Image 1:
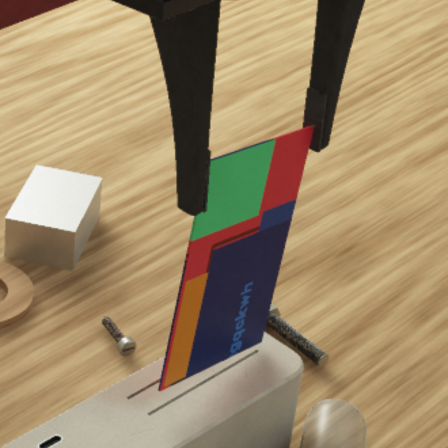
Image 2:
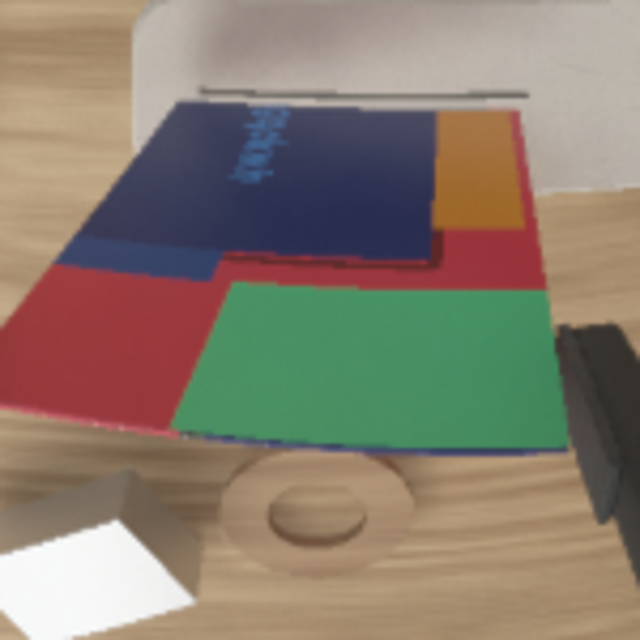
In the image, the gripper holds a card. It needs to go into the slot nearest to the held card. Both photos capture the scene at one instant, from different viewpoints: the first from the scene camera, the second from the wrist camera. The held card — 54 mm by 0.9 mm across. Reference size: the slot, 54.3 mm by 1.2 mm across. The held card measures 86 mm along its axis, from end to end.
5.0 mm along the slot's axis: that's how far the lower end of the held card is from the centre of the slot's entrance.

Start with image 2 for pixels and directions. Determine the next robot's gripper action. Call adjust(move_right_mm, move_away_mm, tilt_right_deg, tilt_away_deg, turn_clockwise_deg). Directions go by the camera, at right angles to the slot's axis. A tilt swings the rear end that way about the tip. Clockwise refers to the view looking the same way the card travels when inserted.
adjust(3.2, 0.0, 7, 1, 2)
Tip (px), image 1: (211, 365)
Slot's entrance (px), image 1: (204, 381)
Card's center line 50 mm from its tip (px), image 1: (240, 240)
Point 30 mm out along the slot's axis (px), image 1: (213, 312)
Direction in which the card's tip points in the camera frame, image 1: [-0.12, 0.89, 0.43]
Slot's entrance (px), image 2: (365, 96)
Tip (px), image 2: (346, 109)
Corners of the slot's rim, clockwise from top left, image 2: (204, 88), (523, 91), (523, 98), (204, 95)
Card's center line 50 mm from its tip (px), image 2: (303, 256)
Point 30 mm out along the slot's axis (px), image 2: (375, 169)
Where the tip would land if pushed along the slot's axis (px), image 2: (345, 98)
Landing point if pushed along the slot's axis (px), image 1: (210, 377)
